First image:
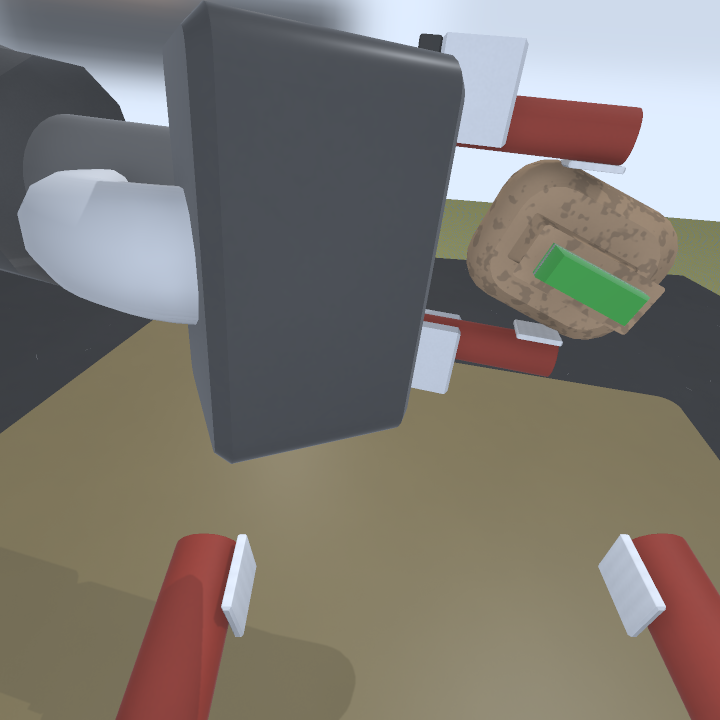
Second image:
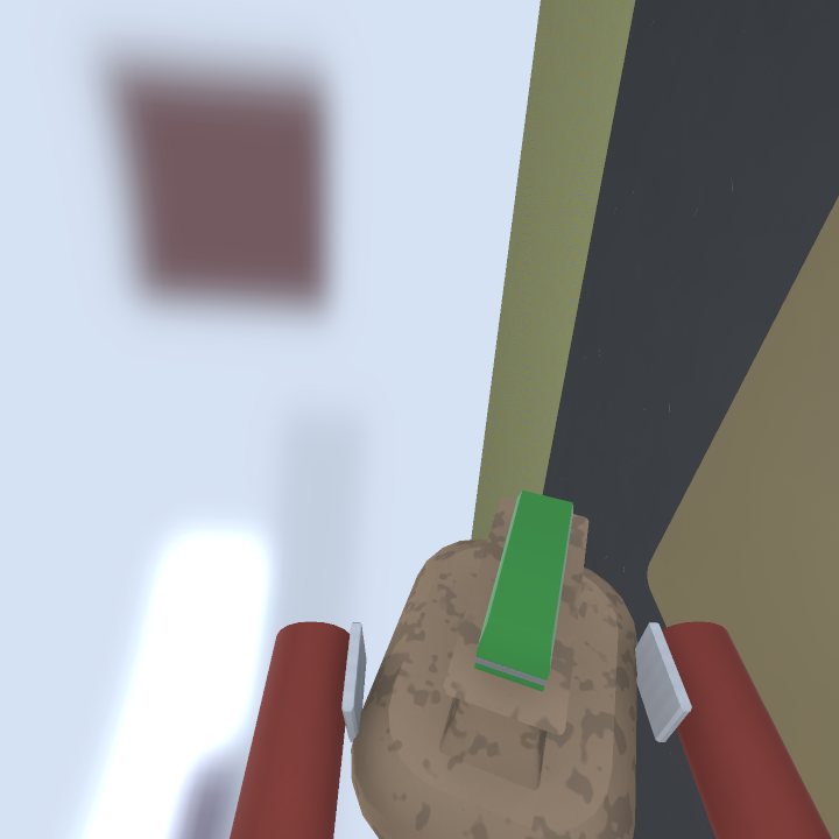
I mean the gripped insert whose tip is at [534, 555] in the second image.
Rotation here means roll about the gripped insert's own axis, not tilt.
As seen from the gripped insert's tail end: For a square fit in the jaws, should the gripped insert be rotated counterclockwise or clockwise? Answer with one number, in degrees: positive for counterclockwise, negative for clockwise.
-19.4
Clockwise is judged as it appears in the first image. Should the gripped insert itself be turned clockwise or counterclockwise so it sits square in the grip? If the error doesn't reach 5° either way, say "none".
Counterclockwise
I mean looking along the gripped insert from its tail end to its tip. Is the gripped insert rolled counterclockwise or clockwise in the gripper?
Counterclockwise
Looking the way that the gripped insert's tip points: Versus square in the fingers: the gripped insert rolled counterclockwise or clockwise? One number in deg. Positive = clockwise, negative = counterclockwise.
-19.4
